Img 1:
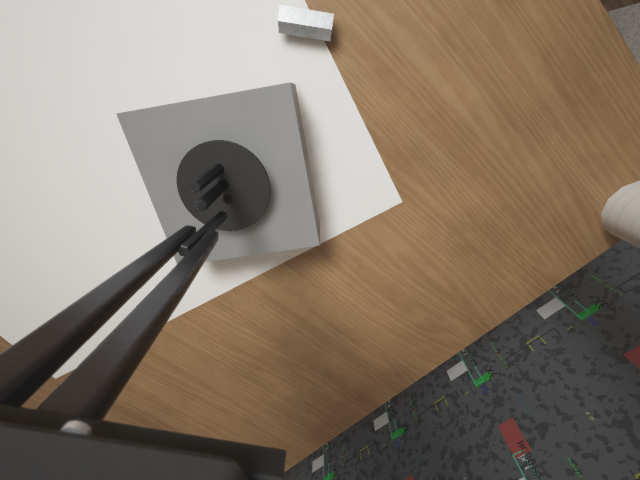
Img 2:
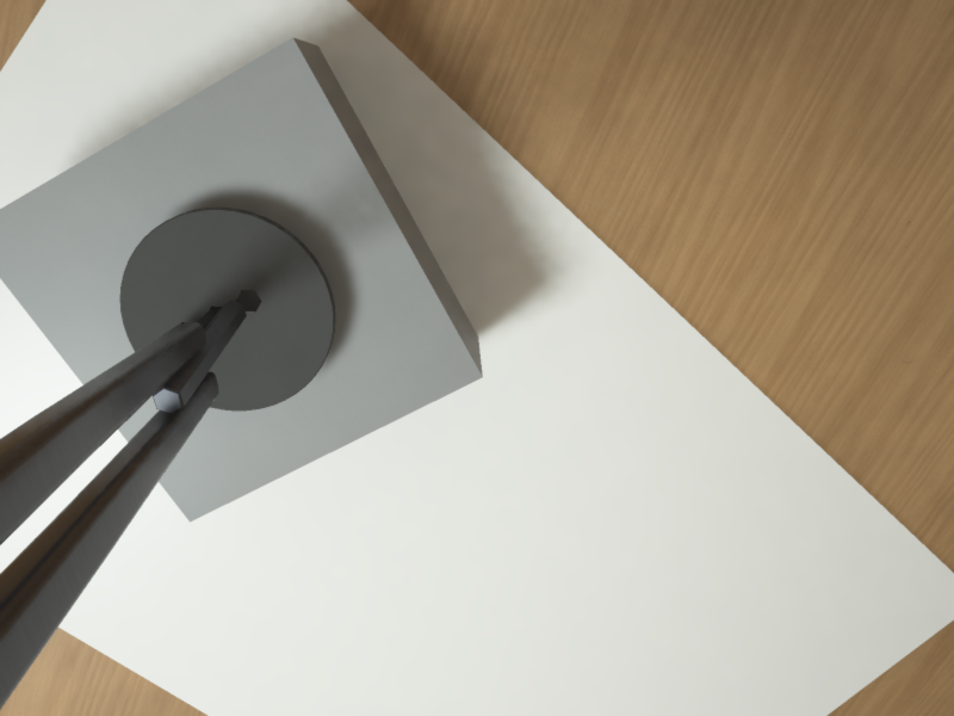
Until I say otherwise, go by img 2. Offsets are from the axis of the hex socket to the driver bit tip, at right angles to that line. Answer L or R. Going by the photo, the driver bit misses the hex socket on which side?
R
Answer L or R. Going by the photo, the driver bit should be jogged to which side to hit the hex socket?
L
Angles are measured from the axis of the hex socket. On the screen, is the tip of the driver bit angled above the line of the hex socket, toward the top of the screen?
Yes
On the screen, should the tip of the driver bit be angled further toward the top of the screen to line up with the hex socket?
No
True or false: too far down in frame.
False
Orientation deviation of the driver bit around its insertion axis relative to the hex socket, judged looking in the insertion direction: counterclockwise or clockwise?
clockwise
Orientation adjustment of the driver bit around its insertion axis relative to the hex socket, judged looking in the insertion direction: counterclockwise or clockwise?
counterclockwise
